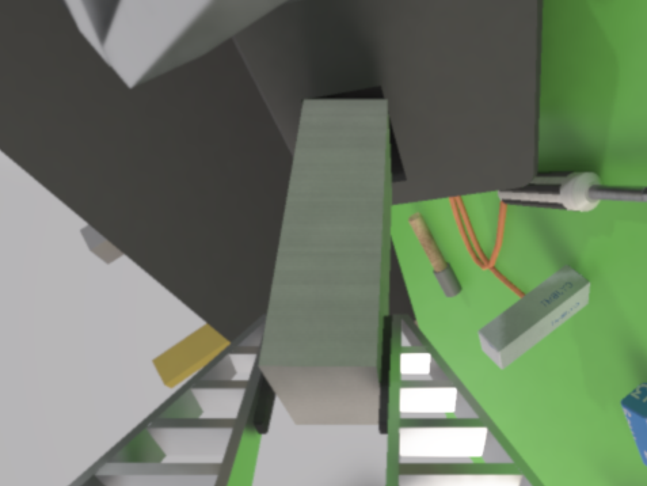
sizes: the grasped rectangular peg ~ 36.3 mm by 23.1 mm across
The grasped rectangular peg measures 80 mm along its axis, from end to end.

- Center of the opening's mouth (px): (358, 143)
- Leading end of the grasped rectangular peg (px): (352, 152)
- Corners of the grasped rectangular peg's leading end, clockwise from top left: (303, 99), (387, 99), (391, 194), (323, 194)
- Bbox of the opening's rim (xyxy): [300, 85, 407, 190]
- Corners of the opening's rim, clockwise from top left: (300, 100), (381, 85), (407, 180), (340, 190)
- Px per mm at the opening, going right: 3.1
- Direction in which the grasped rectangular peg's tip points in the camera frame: [0.00, -0.87, 0.49]
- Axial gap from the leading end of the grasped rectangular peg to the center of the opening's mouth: 9.7 mm
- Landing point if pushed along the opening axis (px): (354, 130)
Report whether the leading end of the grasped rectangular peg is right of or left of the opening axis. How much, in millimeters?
1.8 mm left
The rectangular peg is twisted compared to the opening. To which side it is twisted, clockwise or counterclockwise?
Clockwise
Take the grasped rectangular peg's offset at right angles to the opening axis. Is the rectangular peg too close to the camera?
Yes.
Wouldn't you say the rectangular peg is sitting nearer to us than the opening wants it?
Yes
